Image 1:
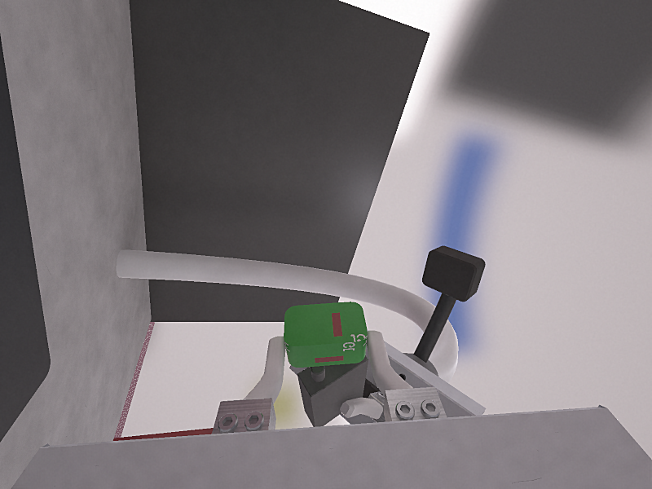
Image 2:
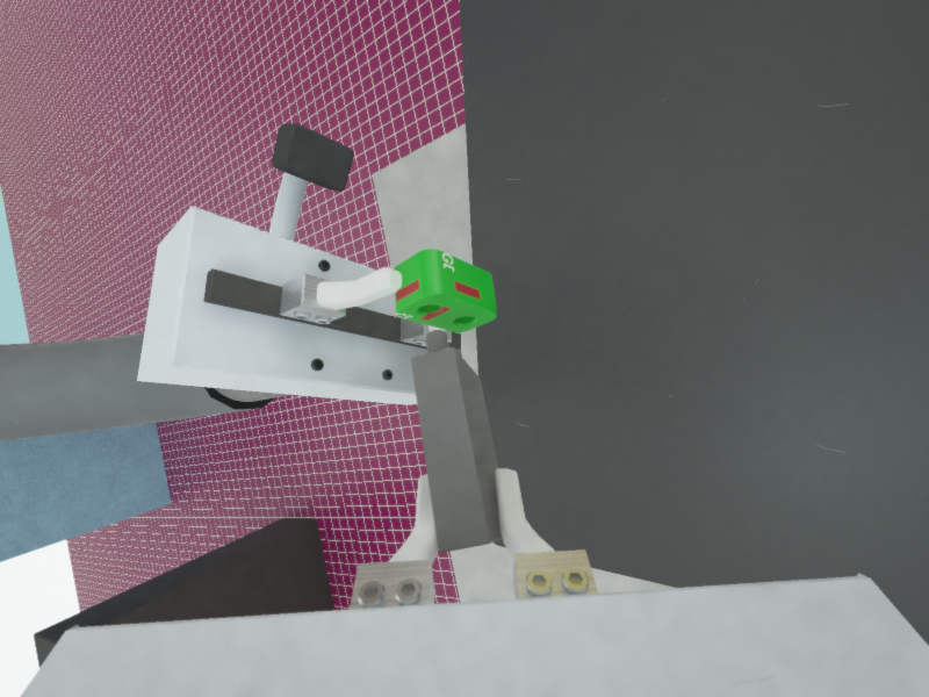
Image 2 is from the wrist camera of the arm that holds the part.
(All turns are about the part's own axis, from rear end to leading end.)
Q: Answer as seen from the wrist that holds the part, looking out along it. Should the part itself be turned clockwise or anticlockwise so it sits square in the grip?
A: clockwise
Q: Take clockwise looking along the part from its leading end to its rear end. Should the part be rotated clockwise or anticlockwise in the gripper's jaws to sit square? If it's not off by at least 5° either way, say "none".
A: anticlockwise
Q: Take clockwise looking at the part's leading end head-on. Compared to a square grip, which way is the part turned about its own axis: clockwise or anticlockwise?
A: clockwise
